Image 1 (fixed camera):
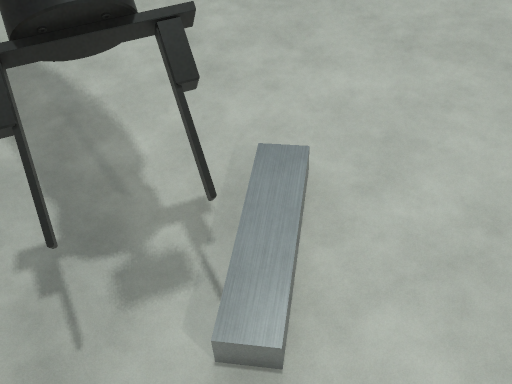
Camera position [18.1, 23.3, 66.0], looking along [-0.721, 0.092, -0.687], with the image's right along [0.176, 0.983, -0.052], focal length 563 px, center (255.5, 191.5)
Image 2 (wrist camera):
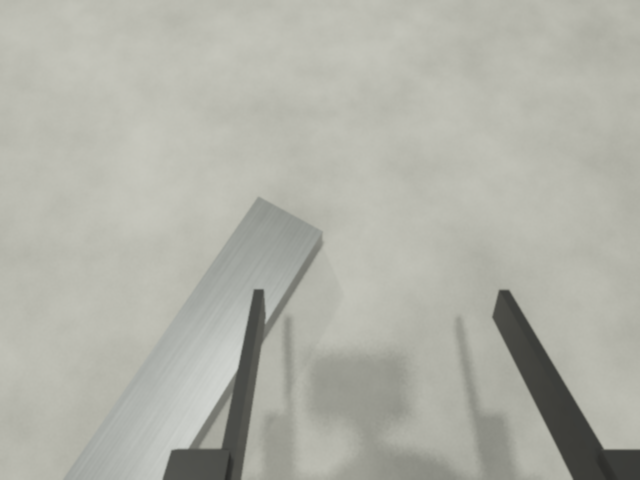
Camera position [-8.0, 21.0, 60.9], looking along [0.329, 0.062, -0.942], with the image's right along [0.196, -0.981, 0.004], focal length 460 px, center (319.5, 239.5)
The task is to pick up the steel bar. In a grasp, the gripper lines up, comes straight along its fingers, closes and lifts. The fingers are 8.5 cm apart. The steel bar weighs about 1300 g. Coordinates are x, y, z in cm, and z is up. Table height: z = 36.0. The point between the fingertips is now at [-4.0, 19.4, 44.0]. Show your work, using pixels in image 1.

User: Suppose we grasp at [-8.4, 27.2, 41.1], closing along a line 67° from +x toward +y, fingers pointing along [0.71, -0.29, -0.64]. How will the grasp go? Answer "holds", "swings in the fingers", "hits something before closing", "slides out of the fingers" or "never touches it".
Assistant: Open fingertips: [200, 179] and [329, 193]
Their height above the table: 5.1 cm
Way in: clear.
Between the pads: nothing. They close 3.1 cm to the side of it.
Answer: never touches it
